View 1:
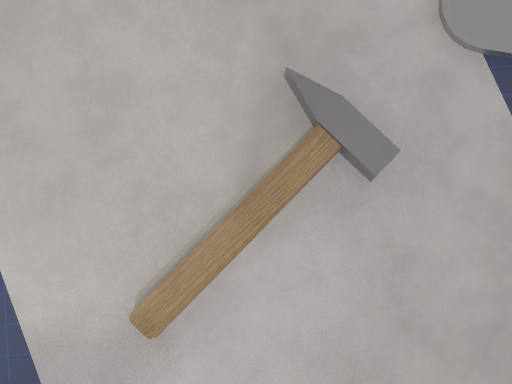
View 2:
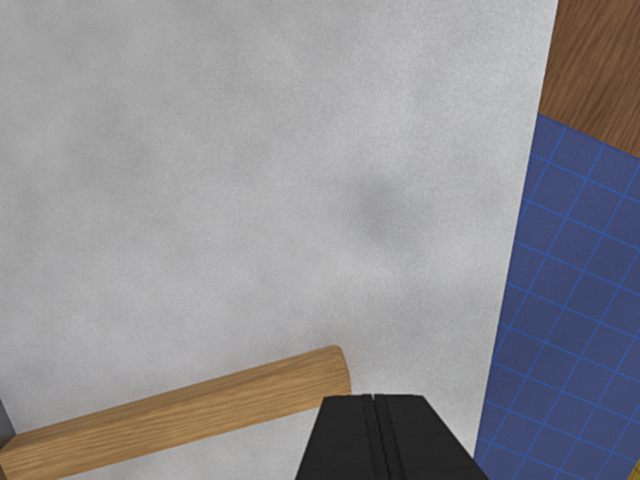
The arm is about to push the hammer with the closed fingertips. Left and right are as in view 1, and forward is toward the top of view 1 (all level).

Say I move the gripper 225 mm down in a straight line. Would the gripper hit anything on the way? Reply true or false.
true
